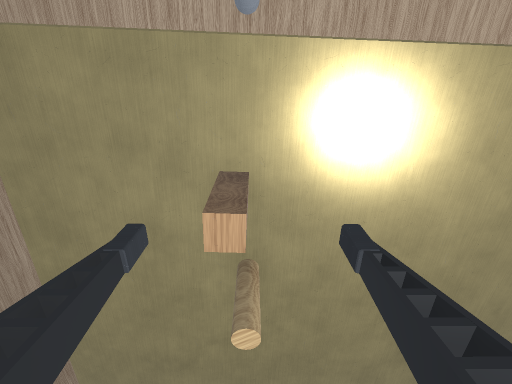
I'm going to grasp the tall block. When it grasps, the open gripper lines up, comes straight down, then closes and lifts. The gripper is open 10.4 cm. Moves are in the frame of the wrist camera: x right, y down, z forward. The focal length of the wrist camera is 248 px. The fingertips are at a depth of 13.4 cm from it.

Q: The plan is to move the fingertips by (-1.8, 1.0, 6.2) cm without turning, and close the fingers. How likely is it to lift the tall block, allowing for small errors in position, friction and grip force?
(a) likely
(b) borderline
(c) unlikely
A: b

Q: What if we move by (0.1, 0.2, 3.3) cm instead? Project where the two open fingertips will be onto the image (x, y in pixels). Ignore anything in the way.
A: (170, 228) and (325, 228)

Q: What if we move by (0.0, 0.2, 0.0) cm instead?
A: (147, 238) and (339, 238)

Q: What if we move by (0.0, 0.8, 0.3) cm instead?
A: (150, 248) and (337, 248)

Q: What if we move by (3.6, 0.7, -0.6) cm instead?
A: (211, 249) and (412, 249)
